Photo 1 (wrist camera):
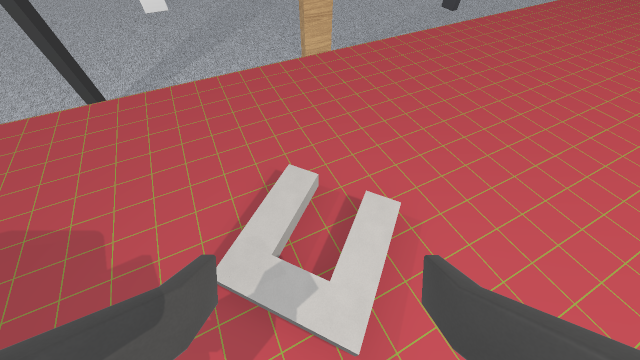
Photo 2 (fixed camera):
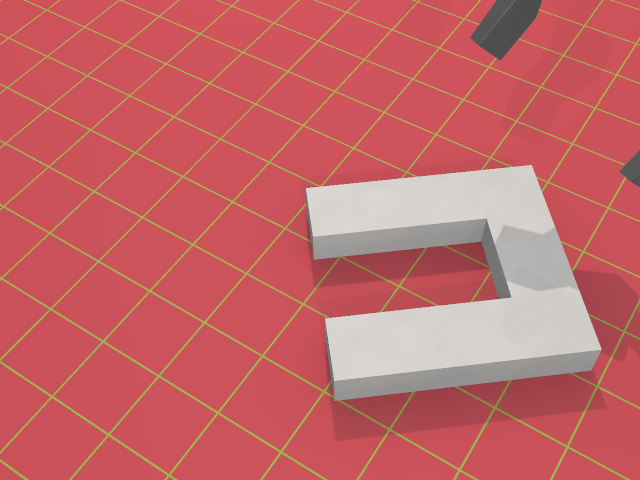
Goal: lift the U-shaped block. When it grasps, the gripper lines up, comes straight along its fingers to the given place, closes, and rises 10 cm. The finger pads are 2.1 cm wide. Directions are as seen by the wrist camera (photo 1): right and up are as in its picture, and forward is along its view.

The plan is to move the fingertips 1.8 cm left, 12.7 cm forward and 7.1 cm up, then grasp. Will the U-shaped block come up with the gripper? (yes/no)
no
